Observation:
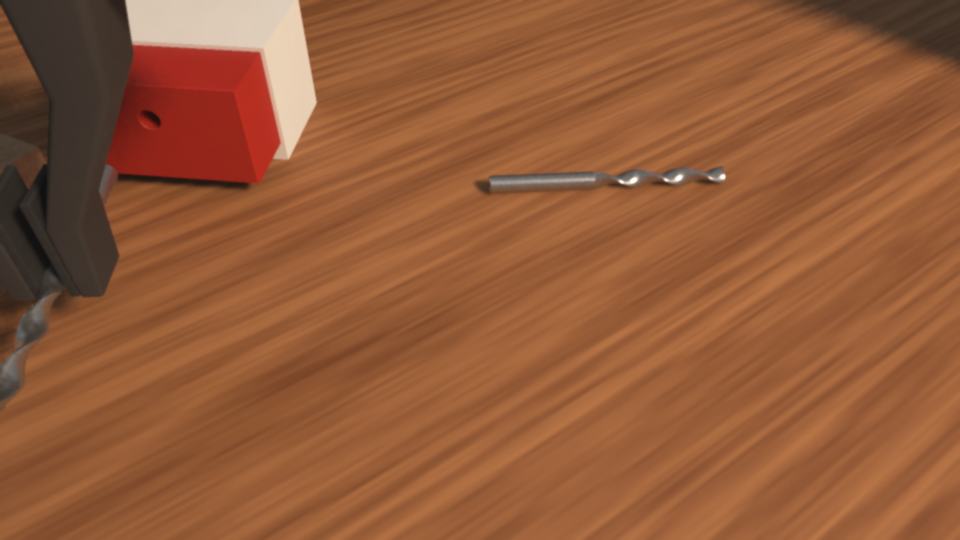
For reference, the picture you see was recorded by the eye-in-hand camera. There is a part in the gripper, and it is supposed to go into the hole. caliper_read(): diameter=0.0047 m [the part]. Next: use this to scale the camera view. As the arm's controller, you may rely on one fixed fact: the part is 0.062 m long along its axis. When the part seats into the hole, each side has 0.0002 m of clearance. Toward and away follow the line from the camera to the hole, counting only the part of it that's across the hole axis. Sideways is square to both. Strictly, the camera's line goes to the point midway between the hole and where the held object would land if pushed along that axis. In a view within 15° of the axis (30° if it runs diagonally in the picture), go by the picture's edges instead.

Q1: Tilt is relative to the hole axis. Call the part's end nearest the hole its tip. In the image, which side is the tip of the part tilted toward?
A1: Left
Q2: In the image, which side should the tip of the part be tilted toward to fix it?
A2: Right
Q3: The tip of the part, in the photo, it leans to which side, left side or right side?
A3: left
